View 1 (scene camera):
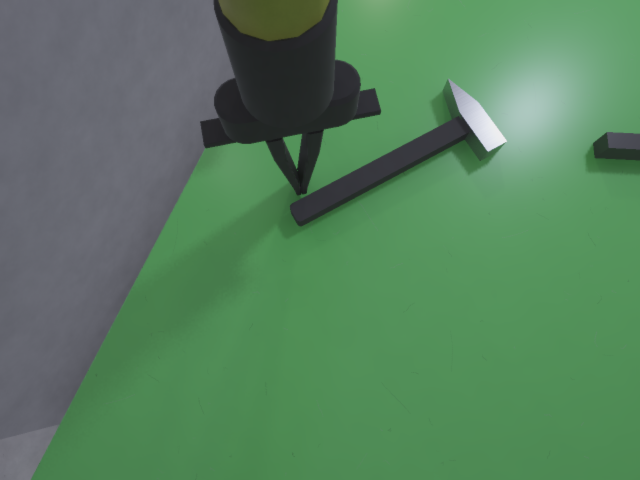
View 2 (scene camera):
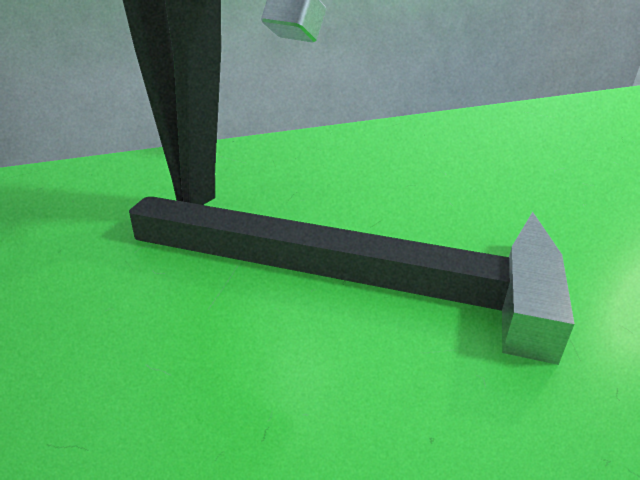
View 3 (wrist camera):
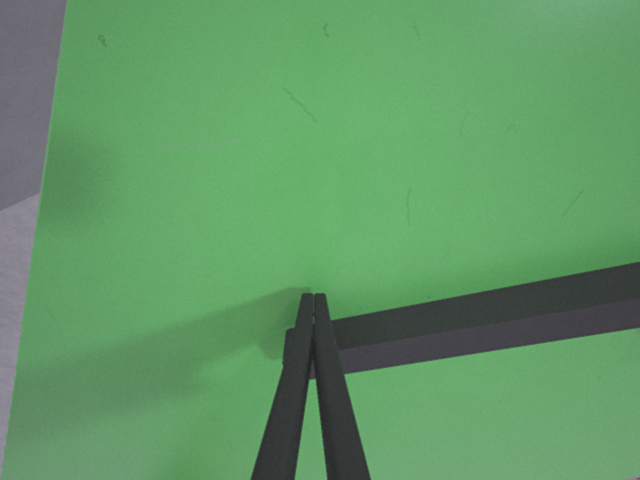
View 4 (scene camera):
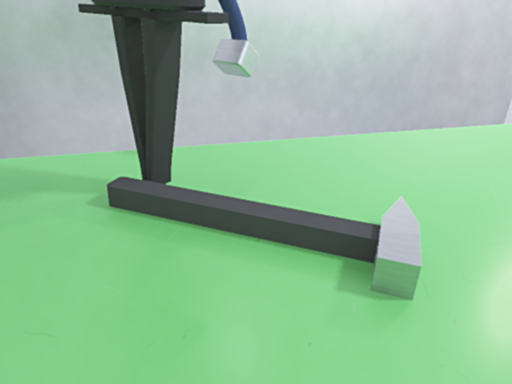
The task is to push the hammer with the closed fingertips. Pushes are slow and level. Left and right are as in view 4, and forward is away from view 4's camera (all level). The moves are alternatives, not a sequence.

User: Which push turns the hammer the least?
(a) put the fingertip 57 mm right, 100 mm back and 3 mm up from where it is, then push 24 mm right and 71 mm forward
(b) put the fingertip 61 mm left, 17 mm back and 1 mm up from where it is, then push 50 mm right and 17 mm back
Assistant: (b)

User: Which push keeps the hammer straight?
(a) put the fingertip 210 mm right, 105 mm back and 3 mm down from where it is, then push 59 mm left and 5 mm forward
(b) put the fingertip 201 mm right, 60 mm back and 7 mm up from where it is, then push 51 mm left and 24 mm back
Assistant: (b)

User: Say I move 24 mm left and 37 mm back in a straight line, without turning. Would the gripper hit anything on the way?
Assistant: Yes

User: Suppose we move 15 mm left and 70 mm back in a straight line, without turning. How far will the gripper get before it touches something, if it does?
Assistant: About 6 mm
